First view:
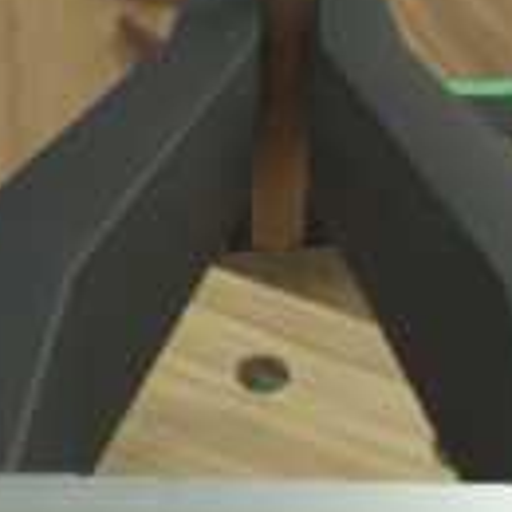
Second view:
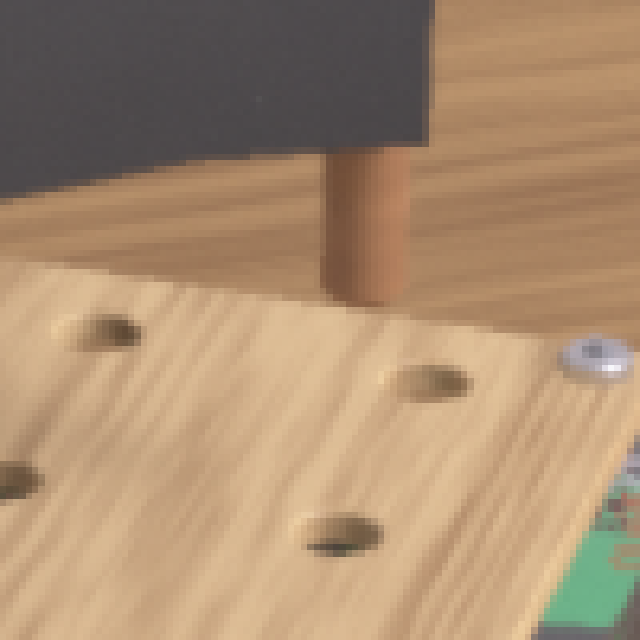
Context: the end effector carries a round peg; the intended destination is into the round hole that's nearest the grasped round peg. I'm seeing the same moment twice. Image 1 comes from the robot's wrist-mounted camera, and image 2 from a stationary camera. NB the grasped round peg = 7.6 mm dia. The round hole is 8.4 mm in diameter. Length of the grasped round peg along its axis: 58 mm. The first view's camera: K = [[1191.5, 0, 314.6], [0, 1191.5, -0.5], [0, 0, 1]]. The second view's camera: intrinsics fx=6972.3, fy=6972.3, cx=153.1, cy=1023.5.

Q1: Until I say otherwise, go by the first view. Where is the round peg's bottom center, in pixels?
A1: (276, 241)

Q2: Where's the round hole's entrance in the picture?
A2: (262, 372)

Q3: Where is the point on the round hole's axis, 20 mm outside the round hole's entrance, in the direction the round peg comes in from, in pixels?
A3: (274, 268)

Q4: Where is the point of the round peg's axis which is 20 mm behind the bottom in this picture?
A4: (281, 125)

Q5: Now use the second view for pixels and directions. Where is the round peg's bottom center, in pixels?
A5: (362, 297)

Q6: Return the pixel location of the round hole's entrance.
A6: (335, 532)

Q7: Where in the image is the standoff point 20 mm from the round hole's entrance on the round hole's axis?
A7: (344, 335)

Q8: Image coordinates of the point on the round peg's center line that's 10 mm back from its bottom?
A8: (366, 192)

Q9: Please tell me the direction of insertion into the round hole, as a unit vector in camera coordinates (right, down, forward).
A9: [-0.02, 0.85, 0.53]

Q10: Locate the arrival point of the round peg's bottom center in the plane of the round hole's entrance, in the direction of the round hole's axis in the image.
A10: (352, 531)

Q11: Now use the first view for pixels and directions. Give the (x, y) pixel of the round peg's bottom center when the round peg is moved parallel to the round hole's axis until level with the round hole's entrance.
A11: (262, 366)

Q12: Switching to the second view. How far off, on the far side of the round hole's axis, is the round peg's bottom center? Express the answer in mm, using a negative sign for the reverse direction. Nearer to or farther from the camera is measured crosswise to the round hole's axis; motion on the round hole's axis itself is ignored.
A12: +0.4
